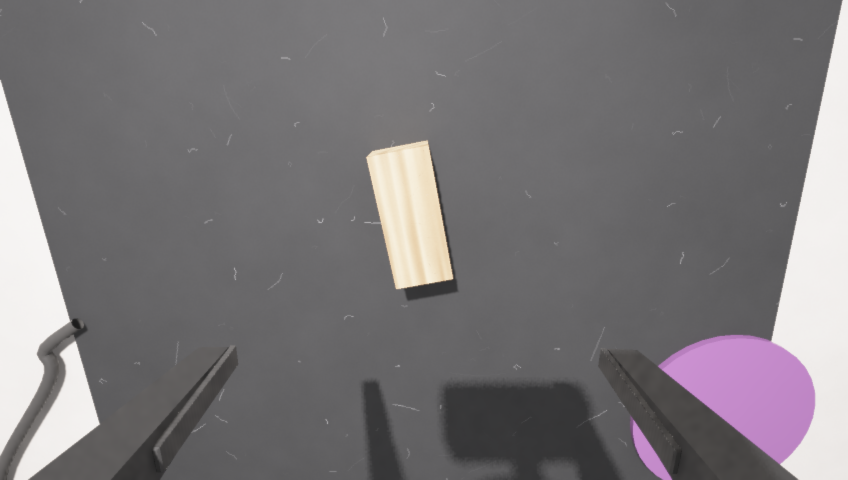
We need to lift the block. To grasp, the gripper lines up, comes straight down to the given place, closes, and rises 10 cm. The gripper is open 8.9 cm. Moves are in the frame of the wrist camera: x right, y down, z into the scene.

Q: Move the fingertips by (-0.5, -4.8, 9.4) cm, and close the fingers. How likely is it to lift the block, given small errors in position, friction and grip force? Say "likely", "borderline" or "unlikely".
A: borderline

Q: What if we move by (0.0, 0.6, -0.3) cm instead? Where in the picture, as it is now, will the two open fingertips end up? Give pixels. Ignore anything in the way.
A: (231, 384) and (604, 386)

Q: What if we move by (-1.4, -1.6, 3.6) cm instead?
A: (238, 276) and (512, 278)

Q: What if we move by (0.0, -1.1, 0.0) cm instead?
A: (237, 311) and (598, 314)

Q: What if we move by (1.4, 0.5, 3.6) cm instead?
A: (325, 341) and (599, 343)
